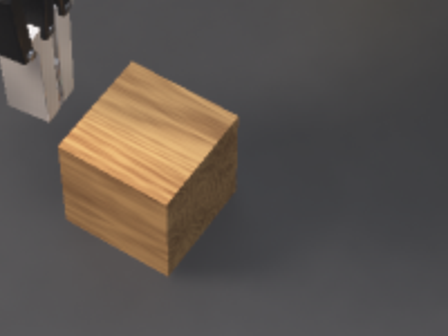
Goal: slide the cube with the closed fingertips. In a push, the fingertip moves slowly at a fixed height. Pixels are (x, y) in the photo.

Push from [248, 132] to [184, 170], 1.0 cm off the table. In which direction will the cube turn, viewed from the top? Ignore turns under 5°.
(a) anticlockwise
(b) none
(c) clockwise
b

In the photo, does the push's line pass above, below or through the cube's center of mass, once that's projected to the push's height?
Through it

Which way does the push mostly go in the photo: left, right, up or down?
left
